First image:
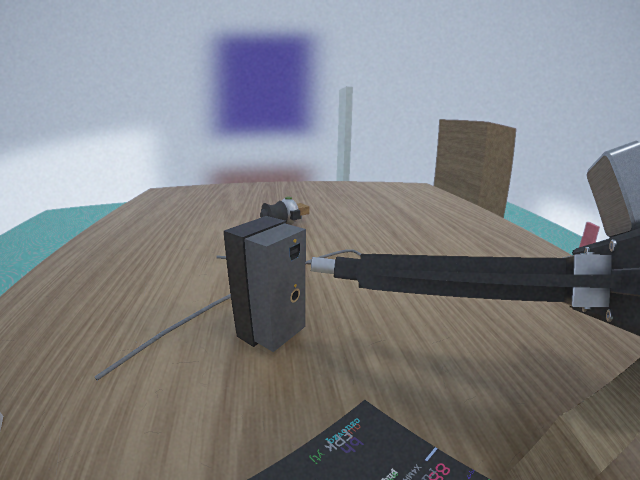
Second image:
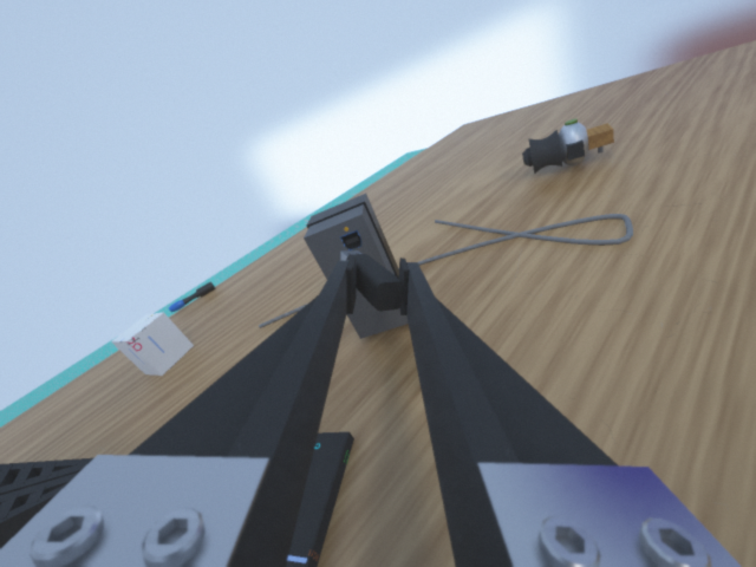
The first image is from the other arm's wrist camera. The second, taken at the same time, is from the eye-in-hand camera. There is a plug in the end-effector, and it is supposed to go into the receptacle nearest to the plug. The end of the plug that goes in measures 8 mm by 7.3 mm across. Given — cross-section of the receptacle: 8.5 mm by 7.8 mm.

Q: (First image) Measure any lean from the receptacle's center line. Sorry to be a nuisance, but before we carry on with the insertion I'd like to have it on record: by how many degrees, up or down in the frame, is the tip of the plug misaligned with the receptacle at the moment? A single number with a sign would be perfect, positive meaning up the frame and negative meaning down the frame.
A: -11°
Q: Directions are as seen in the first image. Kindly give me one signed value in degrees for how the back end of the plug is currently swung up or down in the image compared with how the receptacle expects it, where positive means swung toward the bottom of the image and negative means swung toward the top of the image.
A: -11°
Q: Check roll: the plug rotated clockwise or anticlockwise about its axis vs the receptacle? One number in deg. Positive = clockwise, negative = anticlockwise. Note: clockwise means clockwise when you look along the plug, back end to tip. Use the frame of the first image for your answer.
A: 28
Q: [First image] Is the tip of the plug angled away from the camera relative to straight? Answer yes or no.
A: no
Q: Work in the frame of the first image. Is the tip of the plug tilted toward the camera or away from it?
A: toward
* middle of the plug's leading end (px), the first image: [312, 264]
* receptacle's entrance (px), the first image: [294, 252]
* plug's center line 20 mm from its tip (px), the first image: [351, 269]
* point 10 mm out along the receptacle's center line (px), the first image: [309, 257]
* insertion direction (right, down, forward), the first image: [-0.81, -0.23, 0.54]
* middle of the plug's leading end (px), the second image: [349, 258]
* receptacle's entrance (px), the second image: [352, 241]
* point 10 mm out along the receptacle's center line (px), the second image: [350, 249]
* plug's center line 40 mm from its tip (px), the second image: [382, 289]
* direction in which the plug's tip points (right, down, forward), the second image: [-0.37, -0.34, 0.87]
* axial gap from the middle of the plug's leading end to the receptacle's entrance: 13.0 mm
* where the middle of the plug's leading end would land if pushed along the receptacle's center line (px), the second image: [351, 247]
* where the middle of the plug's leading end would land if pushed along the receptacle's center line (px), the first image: [292, 257]
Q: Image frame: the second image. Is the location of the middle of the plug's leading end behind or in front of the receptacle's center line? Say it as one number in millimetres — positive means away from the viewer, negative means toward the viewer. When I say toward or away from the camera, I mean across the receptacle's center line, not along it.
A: 3.2
